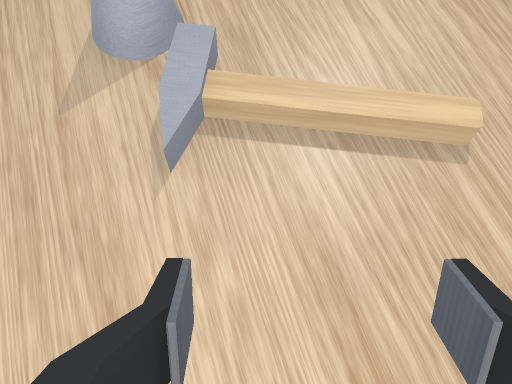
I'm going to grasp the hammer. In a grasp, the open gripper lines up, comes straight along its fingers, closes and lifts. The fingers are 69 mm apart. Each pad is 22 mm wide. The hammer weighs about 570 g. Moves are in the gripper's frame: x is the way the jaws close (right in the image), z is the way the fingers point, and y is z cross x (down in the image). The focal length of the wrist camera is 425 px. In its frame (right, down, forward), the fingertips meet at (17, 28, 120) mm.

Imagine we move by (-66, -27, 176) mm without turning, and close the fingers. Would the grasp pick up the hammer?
No.
